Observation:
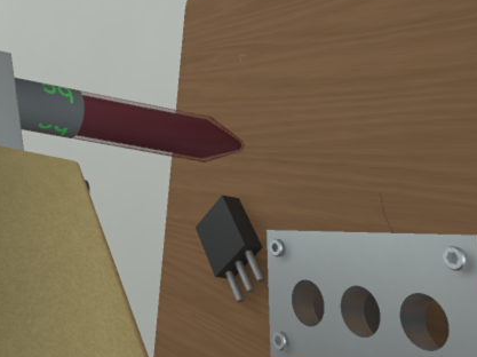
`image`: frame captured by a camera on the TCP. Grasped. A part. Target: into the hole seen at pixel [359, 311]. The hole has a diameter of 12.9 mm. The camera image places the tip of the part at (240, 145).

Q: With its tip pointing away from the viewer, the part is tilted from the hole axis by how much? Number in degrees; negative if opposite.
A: 1

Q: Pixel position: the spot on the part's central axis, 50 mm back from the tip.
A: (70, 113)

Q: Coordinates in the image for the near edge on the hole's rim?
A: (380, 317)

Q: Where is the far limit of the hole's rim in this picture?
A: (340, 305)

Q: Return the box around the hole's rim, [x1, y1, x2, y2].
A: [340, 285, 380, 337]

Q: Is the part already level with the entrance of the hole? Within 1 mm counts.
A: No

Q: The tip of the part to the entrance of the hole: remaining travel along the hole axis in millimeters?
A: 42.0 mm

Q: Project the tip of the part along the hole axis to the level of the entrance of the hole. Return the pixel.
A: (369, 171)
